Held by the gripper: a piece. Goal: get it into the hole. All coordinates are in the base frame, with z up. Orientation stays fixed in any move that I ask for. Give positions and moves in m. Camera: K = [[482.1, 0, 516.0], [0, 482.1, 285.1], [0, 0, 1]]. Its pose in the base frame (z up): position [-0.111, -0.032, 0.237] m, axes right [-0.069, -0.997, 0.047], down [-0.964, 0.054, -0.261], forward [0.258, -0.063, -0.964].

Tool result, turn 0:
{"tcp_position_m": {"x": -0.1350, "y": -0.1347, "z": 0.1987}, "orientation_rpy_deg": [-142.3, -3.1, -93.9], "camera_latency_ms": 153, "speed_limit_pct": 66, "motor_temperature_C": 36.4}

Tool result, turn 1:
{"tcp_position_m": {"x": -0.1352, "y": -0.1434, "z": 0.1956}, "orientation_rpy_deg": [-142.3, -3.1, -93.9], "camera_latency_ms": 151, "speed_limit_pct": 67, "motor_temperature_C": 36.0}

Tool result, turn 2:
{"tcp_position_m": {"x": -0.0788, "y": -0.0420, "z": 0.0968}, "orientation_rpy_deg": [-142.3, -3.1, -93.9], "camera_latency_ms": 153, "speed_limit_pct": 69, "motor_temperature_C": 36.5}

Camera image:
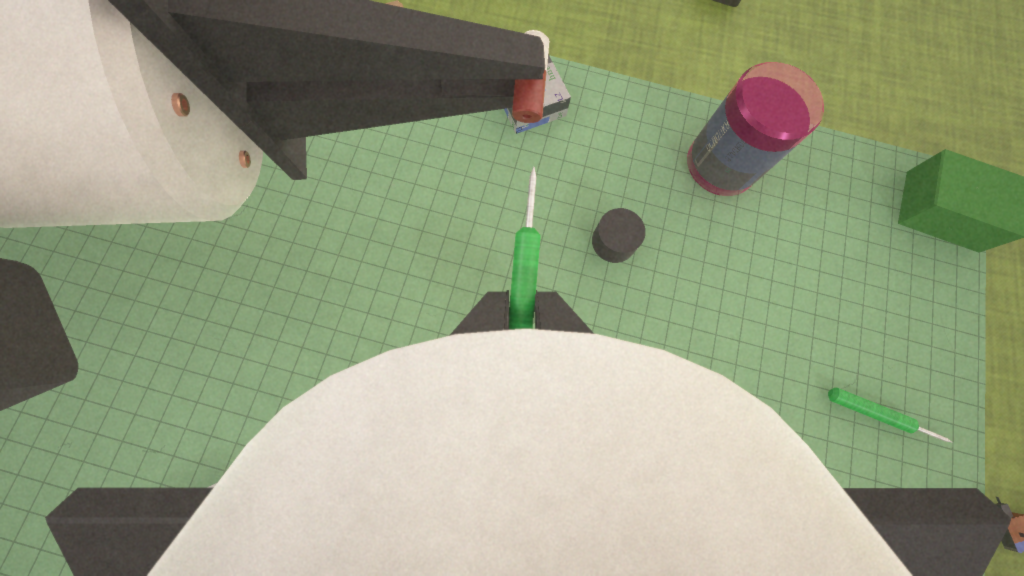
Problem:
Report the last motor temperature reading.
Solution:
36.5 C
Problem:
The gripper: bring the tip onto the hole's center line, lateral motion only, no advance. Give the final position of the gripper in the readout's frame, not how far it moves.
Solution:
{"x": -0.0792, "y": -0.0385, "z": 0.1018}
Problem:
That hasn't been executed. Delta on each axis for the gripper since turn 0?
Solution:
{"x": 0.0562, "y": 0.0927, "z": -0.1019}
